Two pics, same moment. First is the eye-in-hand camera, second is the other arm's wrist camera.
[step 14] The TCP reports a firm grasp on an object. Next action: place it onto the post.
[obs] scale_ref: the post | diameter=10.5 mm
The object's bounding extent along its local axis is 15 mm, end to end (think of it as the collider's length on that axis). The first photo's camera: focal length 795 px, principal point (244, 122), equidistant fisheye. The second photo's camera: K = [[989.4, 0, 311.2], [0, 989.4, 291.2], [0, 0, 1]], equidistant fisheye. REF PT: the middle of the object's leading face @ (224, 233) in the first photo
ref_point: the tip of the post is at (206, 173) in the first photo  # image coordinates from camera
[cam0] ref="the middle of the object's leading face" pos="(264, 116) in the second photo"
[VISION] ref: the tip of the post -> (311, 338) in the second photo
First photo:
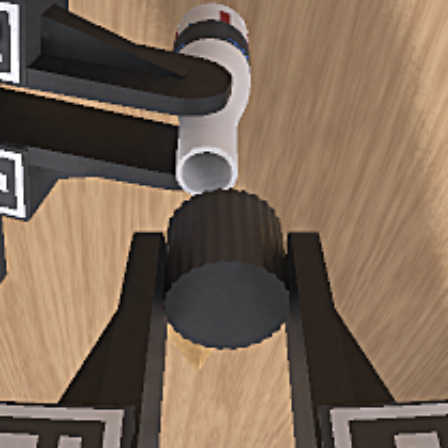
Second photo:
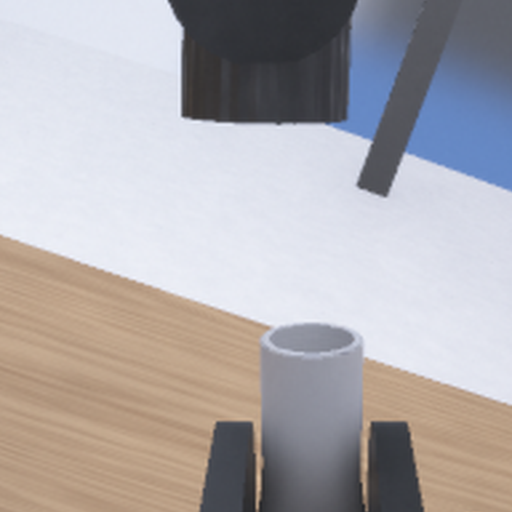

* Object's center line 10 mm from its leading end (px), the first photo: (226, 281)
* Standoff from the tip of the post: 0.022 m
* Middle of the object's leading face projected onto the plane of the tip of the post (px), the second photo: (267, 329)

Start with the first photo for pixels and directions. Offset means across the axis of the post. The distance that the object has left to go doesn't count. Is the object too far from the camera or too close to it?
Too close to the camera, by 4 mm.

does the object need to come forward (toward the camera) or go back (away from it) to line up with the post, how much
back, 4 mm
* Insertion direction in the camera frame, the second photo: [0.00, 0.96, 0.29]
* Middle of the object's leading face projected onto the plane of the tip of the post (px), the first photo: (224, 151)
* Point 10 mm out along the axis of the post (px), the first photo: (205, 208)
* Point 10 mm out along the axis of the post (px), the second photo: (311, 241)
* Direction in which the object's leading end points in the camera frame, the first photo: [-0.05, -0.53, 0.85]
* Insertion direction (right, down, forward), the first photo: [-0.02, -0.50, 0.86]
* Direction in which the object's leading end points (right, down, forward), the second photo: [-0.03, 0.97, 0.26]

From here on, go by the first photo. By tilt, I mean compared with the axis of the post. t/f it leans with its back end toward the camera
false
